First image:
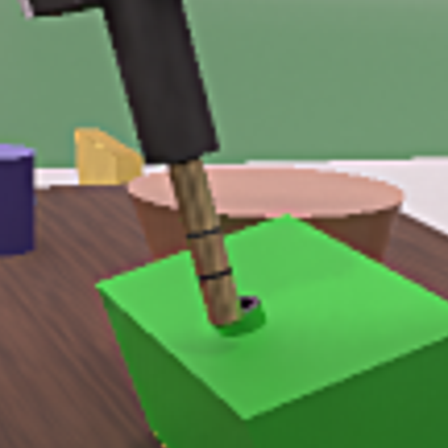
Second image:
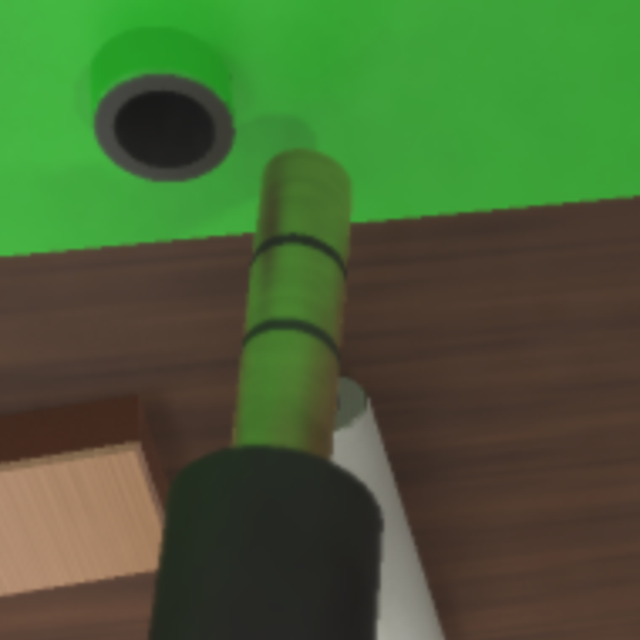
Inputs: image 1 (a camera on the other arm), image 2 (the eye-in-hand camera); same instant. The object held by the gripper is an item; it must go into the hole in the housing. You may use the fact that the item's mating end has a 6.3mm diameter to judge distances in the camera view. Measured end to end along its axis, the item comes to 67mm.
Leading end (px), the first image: (228, 325)
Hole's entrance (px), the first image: (236, 306)
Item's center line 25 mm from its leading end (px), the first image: (190, 186)
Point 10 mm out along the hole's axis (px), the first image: (220, 256)
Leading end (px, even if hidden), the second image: (308, 176)
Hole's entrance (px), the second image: (165, 129)
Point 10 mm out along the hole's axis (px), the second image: (176, 248)
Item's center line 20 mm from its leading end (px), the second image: (287, 394)
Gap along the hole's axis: 0.5 mm
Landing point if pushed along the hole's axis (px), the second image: (307, 171)
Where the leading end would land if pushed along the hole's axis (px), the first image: (228, 327)
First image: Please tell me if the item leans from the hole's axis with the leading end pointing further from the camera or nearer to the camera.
Nearer
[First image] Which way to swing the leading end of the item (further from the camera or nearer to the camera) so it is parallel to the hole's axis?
Further
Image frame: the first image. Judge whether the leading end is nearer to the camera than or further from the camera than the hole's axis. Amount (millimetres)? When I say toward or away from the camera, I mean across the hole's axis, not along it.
9.9 mm nearer
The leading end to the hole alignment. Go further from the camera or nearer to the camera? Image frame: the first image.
Further
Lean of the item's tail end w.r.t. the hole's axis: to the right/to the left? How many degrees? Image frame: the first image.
3.4 deg right
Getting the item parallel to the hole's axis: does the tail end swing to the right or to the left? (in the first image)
Left
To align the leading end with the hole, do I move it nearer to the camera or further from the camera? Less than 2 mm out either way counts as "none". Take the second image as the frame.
Nearer
